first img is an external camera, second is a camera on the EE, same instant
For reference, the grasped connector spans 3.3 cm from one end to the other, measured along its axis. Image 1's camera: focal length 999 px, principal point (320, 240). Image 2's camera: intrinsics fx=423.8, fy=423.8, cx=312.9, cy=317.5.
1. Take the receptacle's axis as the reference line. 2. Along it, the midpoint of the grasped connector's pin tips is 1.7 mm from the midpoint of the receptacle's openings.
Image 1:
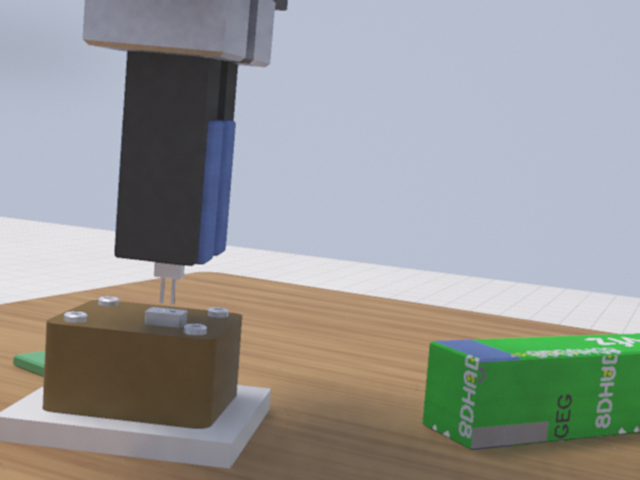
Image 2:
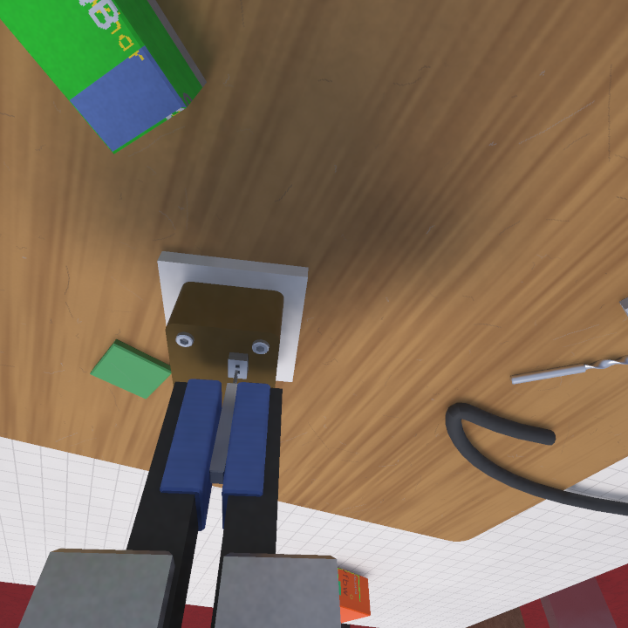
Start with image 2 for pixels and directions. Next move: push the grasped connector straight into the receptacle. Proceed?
Yes. It's lined up and straight, so slide it straight in.
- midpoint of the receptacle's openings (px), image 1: (166, 310)
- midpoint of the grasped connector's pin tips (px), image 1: (167, 303)
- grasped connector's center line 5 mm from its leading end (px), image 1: (168, 281)
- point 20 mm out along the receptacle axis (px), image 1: (172, 222)
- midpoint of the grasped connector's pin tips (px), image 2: (236, 373)
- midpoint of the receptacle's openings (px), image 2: (237, 369)
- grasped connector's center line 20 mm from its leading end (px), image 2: (225, 431)
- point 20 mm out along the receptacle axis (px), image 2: (226, 426)
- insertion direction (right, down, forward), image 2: [0.01, -0.67, 0.75]
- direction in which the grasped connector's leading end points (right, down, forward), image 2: [0.01, -0.66, 0.75]
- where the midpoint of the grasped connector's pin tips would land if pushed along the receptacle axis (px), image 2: (237, 369)
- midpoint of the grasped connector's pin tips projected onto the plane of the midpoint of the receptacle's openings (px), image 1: (166, 310)
